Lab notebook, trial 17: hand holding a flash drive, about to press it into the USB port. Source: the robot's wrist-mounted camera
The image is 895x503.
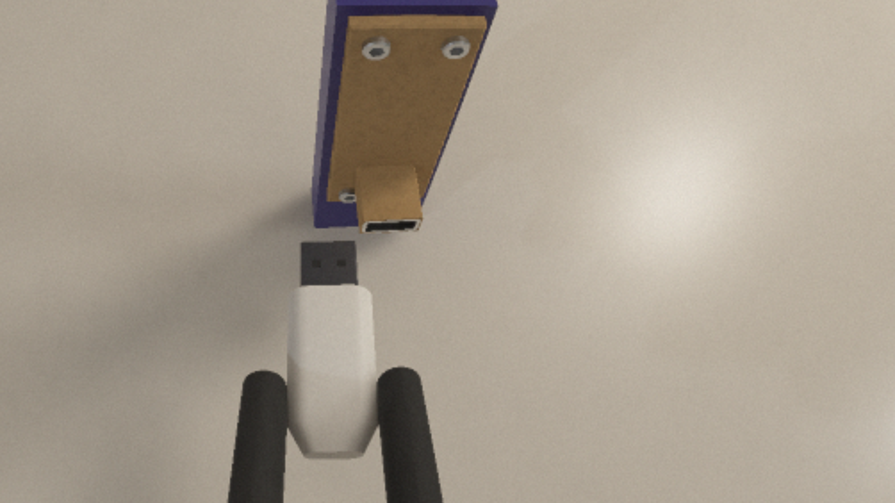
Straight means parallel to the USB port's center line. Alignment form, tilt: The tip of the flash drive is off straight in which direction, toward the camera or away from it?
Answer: The tip is off straight by 10° away from the camera.

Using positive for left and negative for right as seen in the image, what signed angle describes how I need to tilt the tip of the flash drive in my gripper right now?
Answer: 3°

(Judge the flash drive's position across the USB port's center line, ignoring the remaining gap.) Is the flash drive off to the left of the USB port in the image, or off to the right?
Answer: It's off to the left.

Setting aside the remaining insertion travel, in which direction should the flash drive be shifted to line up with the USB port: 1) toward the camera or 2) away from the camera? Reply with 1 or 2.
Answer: 2

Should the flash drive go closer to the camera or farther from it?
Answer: Farther
